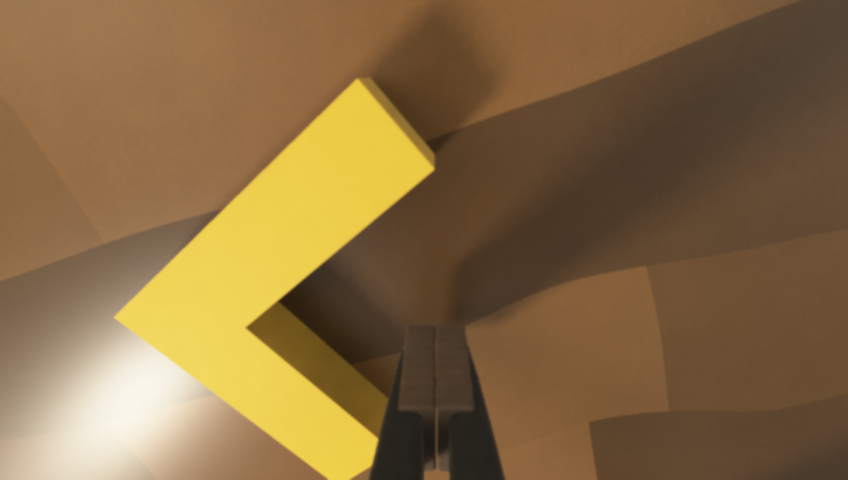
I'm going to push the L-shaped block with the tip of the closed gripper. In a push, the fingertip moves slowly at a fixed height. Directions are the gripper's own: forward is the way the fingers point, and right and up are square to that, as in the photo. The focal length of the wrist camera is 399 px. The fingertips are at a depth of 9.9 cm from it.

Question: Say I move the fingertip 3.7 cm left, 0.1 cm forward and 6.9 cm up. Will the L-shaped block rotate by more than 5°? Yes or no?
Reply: Yes

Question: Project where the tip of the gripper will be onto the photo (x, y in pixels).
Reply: [234, 43]

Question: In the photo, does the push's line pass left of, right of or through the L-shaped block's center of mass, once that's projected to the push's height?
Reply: Right of it

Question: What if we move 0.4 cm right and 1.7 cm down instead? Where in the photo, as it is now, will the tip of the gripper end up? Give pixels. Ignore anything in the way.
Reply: [450, 404]
